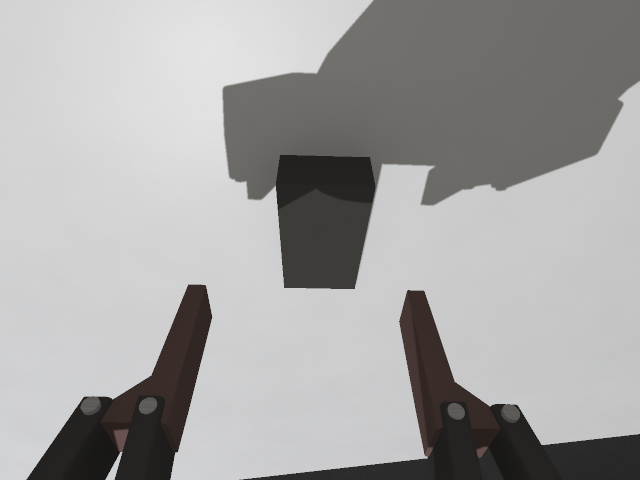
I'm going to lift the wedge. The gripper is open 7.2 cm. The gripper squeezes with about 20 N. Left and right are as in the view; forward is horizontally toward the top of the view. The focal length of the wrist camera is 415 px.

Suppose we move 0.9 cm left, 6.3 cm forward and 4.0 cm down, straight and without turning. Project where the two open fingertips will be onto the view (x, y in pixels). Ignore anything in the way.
(176, 92) and (384, 100)

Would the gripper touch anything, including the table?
No

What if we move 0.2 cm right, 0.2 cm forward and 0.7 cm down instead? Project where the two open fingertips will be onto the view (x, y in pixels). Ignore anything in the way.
(217, 285) and (406, 290)

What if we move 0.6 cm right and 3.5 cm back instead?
(237, 357) and (405, 360)

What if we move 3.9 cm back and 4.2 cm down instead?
(239, 289) and (380, 293)
